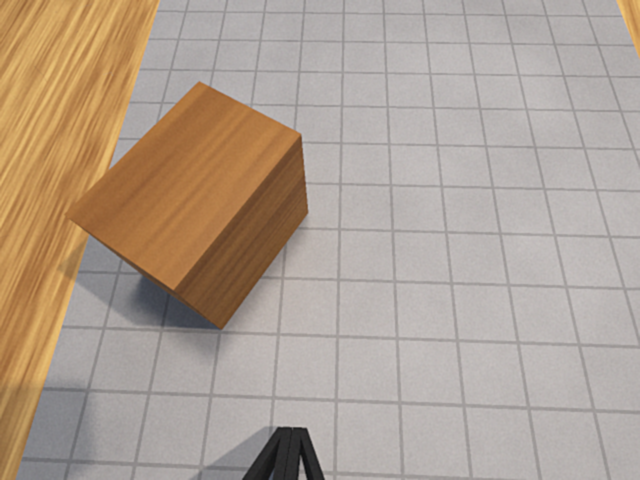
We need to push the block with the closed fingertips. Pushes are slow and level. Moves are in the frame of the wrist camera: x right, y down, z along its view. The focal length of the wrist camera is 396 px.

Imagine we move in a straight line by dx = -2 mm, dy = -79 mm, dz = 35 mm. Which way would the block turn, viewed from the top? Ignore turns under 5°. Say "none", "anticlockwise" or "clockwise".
anticlockwise
